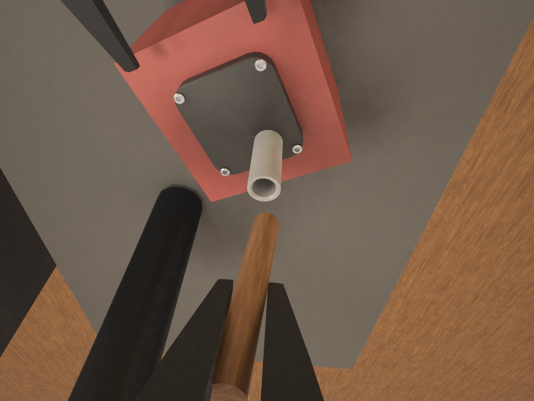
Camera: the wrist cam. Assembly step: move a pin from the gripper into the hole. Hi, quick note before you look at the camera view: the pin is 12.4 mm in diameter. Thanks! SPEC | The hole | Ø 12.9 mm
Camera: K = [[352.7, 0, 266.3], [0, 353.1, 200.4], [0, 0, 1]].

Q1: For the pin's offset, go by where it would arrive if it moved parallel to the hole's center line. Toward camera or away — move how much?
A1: 3.0 mm toward the camera.

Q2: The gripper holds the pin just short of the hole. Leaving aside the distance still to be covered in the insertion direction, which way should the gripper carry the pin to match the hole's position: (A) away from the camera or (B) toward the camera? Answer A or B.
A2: B

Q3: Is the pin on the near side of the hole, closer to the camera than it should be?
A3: No

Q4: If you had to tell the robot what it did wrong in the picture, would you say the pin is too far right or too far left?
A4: I'd say it's too far right.

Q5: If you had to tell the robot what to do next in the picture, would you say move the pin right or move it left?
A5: I'd say move it left.

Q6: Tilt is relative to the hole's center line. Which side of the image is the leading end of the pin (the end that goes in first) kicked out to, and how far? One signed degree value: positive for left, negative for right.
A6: -5°

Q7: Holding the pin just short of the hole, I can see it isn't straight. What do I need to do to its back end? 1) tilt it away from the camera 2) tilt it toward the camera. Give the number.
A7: 1
